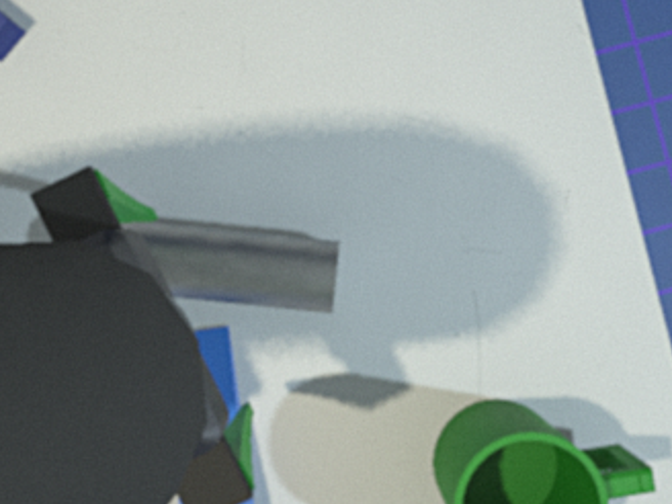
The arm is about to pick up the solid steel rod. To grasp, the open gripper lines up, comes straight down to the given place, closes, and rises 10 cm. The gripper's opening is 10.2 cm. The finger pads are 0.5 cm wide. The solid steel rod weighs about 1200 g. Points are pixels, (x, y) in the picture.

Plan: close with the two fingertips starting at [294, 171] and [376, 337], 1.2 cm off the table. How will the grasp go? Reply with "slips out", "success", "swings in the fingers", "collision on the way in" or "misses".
slips out
